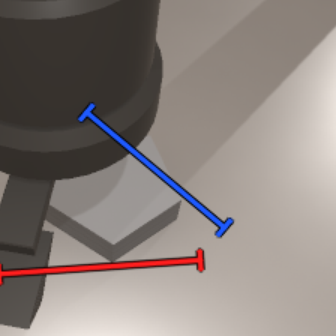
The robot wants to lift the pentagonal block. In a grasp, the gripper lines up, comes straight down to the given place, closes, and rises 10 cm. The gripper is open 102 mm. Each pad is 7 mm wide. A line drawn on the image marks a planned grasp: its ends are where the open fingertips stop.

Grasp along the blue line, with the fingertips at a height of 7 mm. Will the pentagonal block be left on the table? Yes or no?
Yes
